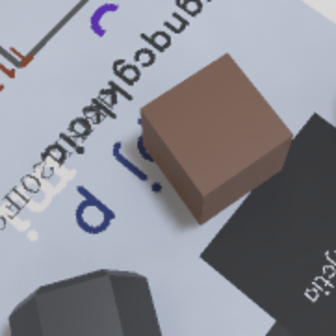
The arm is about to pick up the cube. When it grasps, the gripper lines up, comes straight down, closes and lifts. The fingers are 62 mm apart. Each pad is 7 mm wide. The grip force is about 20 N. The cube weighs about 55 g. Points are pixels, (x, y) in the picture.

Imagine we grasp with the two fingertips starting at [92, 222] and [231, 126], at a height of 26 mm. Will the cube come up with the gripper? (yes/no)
no
